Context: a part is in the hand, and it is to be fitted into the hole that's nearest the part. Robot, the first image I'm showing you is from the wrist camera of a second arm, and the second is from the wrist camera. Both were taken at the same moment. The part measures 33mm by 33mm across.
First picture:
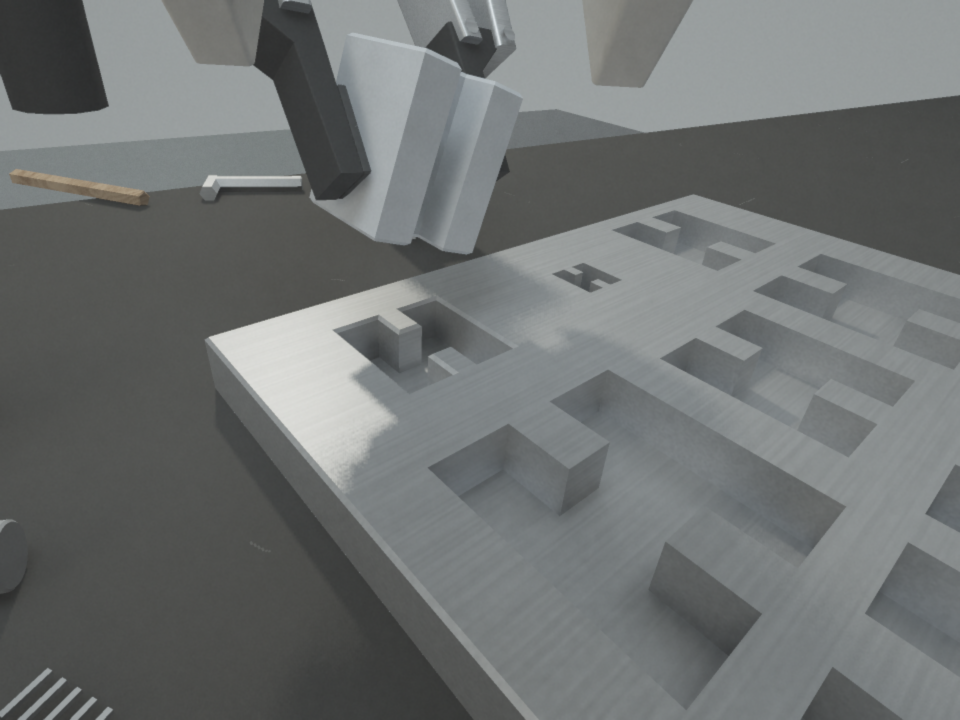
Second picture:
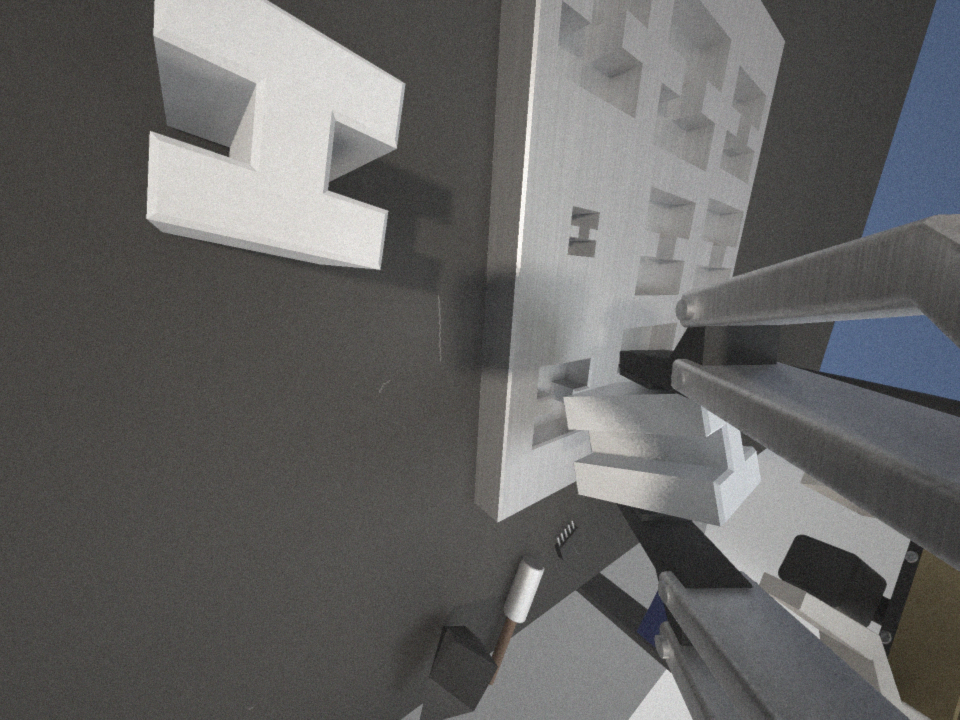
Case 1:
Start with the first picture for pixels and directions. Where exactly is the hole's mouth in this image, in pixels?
(424, 337)
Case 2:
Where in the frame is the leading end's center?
(390, 228)
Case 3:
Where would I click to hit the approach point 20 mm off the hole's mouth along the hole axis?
(425, 273)
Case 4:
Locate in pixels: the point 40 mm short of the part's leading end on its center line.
(433, 77)
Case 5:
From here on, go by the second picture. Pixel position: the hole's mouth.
(564, 401)
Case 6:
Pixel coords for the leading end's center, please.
(596, 433)
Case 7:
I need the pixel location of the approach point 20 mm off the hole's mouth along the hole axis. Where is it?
(603, 416)
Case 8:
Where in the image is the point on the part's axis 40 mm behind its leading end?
(720, 441)
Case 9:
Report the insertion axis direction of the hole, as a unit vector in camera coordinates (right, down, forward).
[-0.62, -0.23, 0.75]
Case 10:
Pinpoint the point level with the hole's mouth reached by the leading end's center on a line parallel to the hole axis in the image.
(540, 408)
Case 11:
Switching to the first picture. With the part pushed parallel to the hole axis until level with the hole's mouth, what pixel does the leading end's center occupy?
(392, 315)
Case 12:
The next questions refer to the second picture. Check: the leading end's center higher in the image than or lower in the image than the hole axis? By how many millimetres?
Lower, 7.1 mm
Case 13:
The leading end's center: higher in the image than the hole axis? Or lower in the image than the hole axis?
Lower
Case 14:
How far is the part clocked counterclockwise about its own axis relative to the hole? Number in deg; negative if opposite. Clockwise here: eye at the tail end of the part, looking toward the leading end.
0
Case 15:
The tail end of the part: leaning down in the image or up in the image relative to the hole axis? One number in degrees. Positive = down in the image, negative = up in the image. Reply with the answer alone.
-18
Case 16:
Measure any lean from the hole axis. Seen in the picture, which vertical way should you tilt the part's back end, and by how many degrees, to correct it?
Down, 18°
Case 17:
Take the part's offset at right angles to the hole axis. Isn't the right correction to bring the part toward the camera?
No
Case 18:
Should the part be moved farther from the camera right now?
Yes
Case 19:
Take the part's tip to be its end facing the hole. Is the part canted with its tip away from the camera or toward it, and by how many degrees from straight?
Tip away from the camera, 8°
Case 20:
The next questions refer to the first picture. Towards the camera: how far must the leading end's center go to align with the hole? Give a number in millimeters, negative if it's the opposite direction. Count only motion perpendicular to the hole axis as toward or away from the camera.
12.8
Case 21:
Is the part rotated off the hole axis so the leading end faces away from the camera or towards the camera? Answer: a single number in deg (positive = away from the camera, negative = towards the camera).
-11
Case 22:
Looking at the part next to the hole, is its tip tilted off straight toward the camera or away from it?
Its tip is tilted off toward the camera.
